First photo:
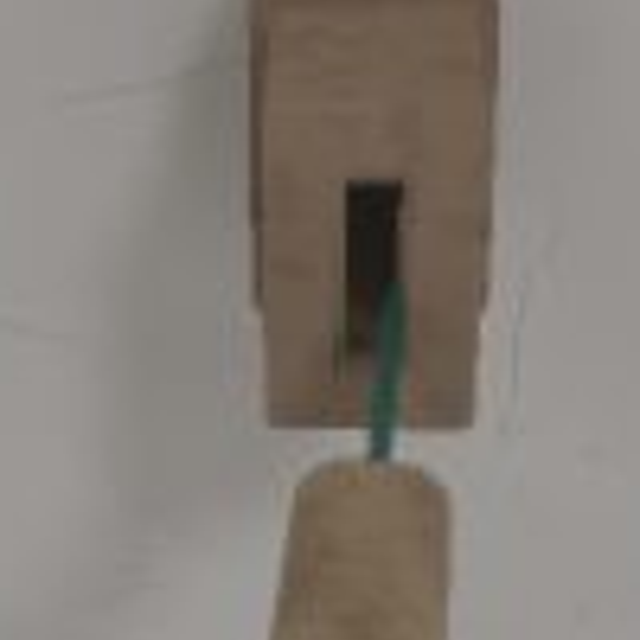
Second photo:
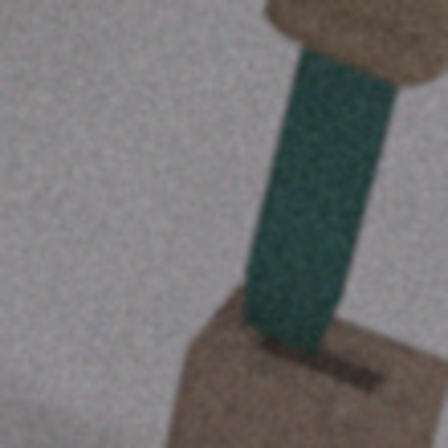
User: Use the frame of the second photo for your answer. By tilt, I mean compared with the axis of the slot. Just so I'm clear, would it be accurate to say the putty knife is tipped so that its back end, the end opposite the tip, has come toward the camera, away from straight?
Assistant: No
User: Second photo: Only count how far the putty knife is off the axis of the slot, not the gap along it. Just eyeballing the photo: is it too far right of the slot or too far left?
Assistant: It's too far left.
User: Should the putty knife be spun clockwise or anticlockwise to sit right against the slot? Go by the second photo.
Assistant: anticlockwise
